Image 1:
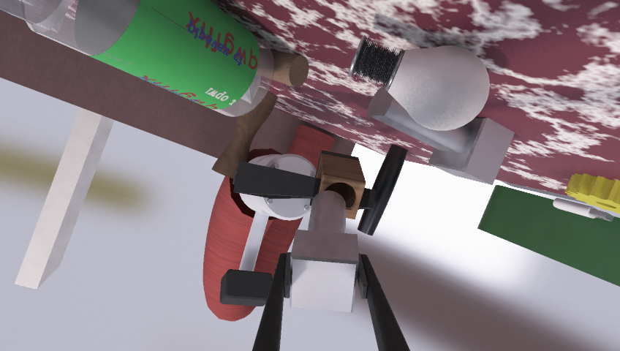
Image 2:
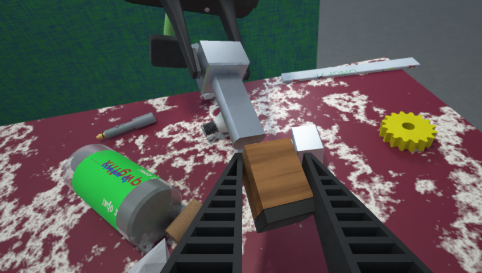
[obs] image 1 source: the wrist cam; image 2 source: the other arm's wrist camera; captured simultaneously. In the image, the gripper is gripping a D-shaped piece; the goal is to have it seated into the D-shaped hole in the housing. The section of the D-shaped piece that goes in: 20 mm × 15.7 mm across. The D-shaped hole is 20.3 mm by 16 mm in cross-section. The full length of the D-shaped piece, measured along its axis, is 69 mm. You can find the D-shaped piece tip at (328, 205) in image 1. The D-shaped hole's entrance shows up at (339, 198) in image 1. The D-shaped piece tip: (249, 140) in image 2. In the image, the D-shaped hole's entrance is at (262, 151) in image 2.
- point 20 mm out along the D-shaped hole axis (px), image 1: (342, 215)
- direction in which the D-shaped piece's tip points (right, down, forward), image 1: [0.08, -0.42, 0.90]
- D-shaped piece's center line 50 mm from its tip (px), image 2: (223, 76)
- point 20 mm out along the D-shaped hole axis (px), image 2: (253, 123)
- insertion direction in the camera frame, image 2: [0.26, 0.85, -0.46]
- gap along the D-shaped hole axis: 7.1 mm
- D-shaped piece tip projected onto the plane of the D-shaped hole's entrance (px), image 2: (252, 151)
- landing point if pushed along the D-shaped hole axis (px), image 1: (328, 199)

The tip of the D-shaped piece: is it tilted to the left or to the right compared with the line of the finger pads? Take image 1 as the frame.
right

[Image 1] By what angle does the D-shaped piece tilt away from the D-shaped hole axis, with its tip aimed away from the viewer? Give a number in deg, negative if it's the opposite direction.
0.7

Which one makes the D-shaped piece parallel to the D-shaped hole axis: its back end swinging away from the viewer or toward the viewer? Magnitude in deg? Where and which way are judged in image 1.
away, 0.7 degrees

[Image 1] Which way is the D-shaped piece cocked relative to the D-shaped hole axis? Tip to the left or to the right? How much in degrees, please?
right, 4.7 degrees

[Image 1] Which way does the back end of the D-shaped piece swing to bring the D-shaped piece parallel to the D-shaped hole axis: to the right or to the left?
right

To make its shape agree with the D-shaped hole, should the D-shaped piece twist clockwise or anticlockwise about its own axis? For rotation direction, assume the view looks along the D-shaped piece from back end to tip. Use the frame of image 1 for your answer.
clockwise

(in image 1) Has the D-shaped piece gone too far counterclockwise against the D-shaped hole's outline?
Yes

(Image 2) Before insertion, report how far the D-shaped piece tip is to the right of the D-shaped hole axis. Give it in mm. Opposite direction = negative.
-5.4

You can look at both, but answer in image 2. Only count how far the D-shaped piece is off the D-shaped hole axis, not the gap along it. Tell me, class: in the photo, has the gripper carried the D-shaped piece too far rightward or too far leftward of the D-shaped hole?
It has carried it too far leftward.
